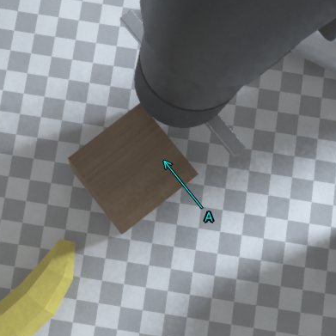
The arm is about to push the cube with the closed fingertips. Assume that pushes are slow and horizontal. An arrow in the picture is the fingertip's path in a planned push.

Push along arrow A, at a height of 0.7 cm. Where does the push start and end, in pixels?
From [201, 207] to [164, 161]

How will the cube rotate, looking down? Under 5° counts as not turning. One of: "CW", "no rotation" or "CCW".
CCW
